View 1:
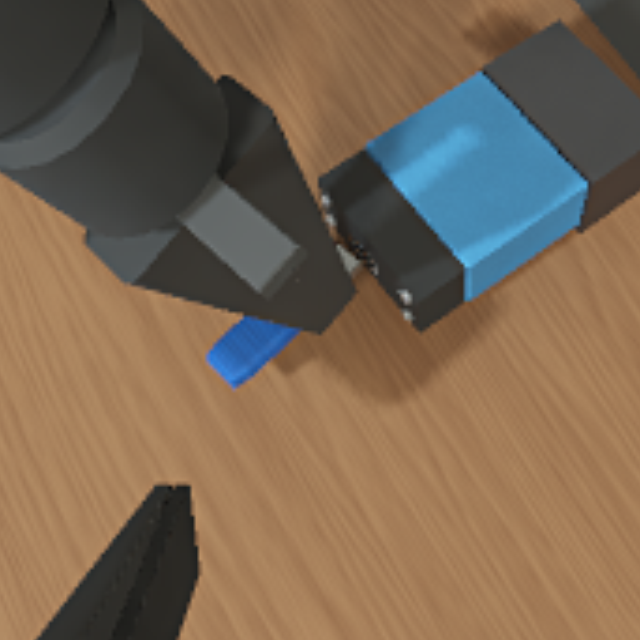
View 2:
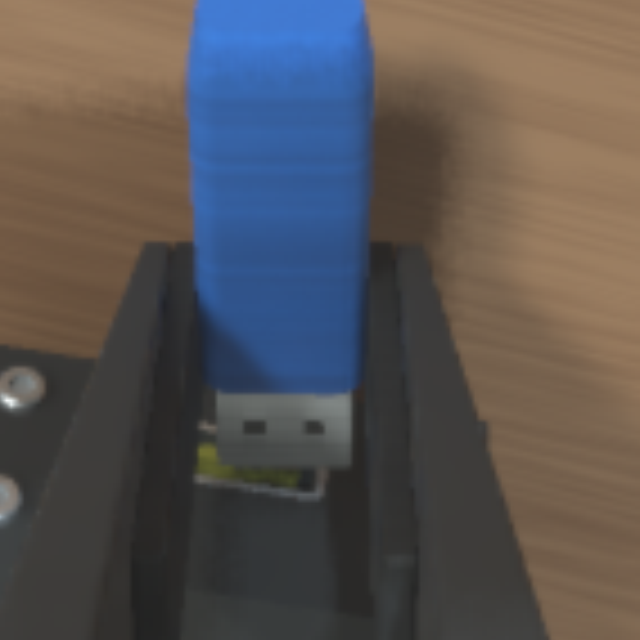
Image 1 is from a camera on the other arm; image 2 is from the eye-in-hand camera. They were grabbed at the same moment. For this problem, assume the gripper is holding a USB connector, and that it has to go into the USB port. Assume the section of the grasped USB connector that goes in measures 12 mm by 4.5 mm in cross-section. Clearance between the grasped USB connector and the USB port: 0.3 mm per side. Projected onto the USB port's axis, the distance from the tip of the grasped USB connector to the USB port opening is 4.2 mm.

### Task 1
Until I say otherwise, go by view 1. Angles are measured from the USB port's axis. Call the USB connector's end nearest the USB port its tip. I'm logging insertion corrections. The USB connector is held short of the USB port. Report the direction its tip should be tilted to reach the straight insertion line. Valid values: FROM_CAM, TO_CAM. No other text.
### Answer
TO_CAM

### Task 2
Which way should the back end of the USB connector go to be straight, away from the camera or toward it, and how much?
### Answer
Away from the camera, 4.4 degrees.

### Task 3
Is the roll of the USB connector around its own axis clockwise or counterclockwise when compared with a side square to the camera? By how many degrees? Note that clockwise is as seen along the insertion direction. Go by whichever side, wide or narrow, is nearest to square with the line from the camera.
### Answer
Hard to tell from this view: somewhere between 8.0 deg clockwise and 36.0 deg counterclockwise. A closer look or another angle would help.

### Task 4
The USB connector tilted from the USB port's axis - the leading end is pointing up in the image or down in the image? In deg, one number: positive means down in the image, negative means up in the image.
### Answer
-8.5

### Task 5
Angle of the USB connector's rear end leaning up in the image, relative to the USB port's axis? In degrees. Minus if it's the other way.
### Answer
-8.5

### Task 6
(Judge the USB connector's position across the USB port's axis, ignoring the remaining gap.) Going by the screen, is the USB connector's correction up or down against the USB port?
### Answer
The correction is down on the screen.

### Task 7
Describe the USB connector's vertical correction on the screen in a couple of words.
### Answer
Move it down

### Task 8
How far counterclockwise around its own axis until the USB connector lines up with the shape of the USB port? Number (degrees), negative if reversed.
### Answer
-3.1
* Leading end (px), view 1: [347, 254]
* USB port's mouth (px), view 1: [364, 254]
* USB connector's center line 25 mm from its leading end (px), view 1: [287, 309]
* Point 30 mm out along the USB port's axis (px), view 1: [282, 310]
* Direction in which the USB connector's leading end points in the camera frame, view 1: [0.69, -0.66, 0.31]
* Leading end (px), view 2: [284, 448]
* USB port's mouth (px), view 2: [250, 460]
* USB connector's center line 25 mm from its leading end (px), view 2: [282, 257]
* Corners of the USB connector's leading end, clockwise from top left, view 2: [219, 427], [350, 428], [351, 469], [217, 468]
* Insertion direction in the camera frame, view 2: [-0.16, 0.79, 0.59]
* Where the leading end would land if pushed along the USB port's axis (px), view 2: [277, 476]
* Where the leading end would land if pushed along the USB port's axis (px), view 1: [358, 246]

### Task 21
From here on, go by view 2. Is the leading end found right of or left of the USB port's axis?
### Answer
Right

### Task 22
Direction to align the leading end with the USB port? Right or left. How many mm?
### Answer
Left, 2.8 mm
